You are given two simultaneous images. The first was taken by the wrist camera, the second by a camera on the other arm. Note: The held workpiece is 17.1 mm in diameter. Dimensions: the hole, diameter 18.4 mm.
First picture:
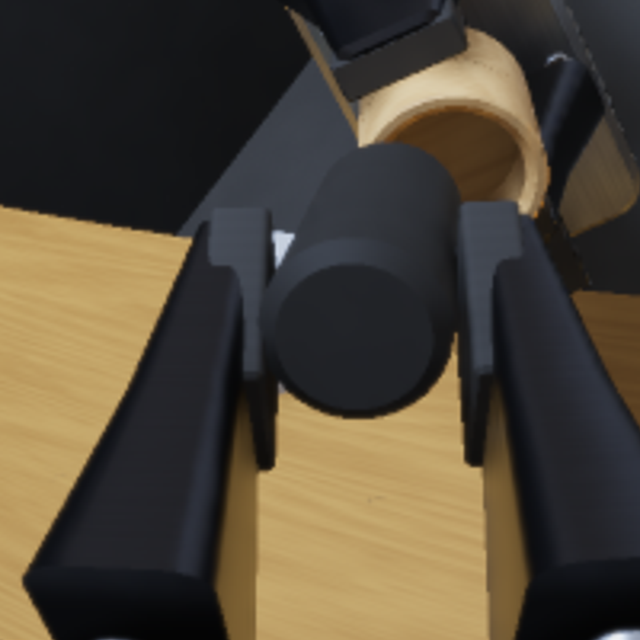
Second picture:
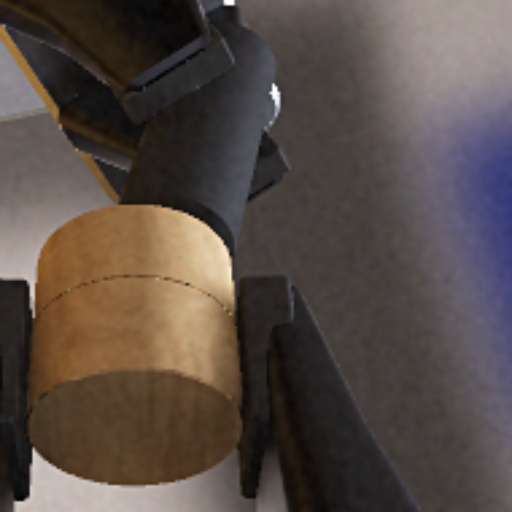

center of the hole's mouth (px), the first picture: [453, 182]
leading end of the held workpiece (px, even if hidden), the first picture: [389, 209]
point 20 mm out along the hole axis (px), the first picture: [463, 265]
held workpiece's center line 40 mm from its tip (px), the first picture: [355, 329]
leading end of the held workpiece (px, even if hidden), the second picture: [169, 248]
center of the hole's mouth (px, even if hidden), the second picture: [133, 270]
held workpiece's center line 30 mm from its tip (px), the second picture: [211, 105]
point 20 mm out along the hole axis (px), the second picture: [132, 161]
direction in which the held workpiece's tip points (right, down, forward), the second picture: [-0.25, 0.60, -0.75]
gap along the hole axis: 9.7 mm
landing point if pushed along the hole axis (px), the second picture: [172, 303]
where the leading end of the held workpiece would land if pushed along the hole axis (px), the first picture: [389, 171]

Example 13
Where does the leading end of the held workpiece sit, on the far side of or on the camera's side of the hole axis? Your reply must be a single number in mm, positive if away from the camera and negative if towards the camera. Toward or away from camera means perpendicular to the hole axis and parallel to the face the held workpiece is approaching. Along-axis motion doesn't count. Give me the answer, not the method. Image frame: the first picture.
-2.1

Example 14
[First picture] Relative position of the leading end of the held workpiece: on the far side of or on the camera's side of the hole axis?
camera's side

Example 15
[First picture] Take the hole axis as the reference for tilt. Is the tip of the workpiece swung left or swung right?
It's swung right.

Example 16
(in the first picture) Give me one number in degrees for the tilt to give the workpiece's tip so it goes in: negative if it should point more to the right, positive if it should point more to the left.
+4°

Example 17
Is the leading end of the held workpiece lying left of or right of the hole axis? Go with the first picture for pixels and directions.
left

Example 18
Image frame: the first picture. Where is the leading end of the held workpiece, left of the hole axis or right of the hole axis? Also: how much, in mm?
left, 7.9 mm

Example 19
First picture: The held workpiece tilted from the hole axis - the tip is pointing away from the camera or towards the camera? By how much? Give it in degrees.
away, 14°

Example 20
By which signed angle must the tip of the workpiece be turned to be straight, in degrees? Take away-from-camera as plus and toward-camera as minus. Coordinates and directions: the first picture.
-14°

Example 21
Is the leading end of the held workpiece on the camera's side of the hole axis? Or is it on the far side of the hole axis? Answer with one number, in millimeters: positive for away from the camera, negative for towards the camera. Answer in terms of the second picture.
+6.7

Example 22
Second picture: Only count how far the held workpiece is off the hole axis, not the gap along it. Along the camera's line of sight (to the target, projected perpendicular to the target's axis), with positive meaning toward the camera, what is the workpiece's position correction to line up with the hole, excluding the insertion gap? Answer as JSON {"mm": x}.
{"mm": 6.7}
